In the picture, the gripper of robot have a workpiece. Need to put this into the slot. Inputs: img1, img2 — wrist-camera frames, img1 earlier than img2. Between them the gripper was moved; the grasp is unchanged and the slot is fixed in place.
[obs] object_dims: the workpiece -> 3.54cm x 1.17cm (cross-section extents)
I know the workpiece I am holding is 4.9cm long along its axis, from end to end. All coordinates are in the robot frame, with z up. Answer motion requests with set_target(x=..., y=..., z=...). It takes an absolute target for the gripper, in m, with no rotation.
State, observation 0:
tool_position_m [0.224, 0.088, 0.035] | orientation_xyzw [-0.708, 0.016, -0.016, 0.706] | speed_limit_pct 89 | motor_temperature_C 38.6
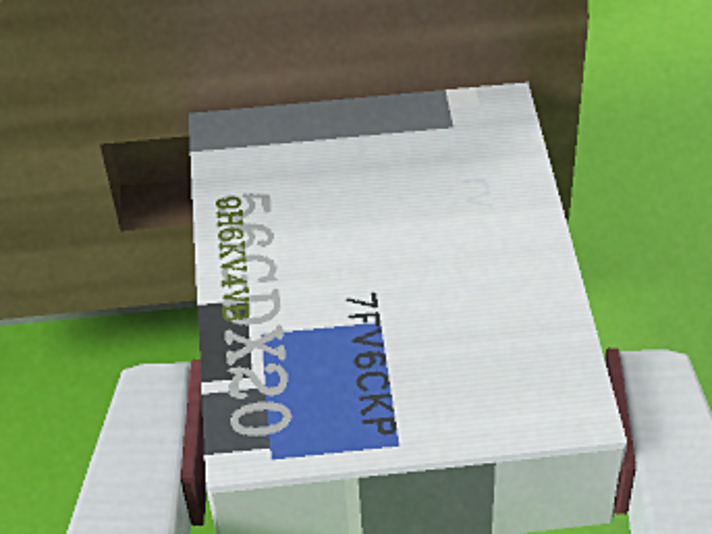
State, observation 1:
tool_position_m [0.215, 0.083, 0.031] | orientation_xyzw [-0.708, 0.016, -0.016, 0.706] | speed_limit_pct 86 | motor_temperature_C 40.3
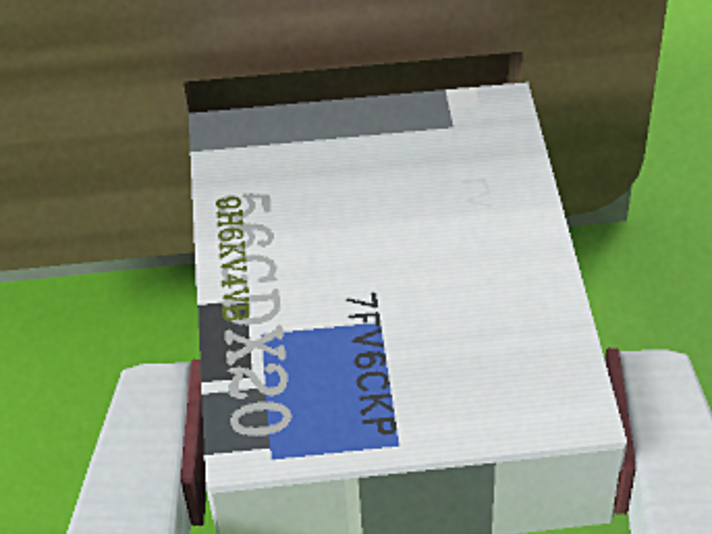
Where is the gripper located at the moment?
[0.215, 0.083, 0.031]

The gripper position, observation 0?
[0.224, 0.088, 0.035]
